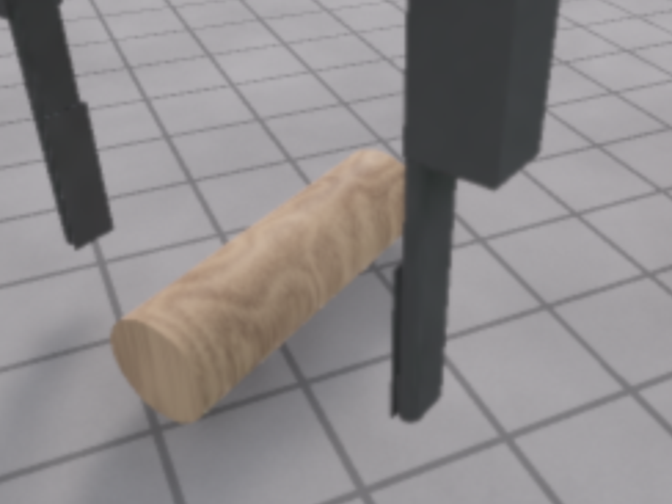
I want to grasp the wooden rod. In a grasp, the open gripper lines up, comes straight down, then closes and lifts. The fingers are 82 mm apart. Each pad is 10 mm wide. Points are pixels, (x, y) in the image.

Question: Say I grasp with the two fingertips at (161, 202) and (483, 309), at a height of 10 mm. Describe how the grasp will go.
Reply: It's held firmly, and lifts cleanly.
